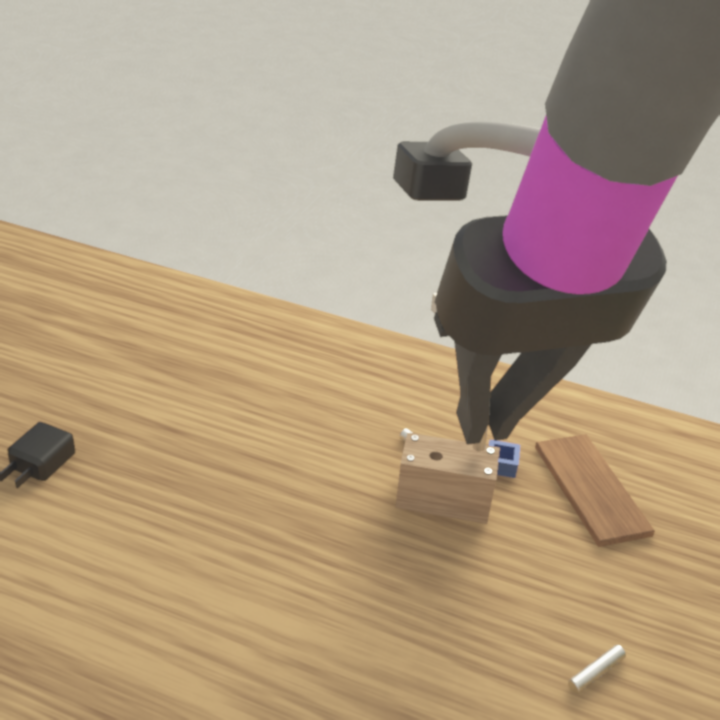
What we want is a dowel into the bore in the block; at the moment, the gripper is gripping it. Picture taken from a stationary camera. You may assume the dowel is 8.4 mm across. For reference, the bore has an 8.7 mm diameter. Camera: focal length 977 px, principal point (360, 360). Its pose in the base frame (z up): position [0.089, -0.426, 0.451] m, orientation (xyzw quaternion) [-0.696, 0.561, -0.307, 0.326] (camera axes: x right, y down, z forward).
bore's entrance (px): (436, 456)
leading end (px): (478, 447)
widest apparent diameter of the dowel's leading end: 11 px
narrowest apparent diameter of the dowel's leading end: 8 px
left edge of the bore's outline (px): (429, 454)
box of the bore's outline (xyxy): [429, 451, 442, 460]
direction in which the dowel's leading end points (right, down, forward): [0.01, 0.79, 0.61]
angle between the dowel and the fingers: 19°
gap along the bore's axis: 5.8 mm
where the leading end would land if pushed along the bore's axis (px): (477, 454)
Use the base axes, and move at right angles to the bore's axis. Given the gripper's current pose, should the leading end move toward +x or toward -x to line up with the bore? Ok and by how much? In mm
-x, 8.1 mm
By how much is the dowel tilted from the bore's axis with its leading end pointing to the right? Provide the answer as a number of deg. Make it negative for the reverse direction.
4
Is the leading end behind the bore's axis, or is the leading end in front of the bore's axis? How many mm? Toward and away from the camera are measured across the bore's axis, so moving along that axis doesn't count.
behind, 8.2 mm
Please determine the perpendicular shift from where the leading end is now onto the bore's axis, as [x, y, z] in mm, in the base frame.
[-8.1, 25.5, 0.0]
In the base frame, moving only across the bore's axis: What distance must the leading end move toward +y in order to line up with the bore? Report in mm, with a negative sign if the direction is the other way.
25.5
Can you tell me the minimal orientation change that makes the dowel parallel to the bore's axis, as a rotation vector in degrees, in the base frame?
[4, 2, 0]
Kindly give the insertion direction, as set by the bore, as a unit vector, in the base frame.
[0.00, 0.00, -1.00]
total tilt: 4°
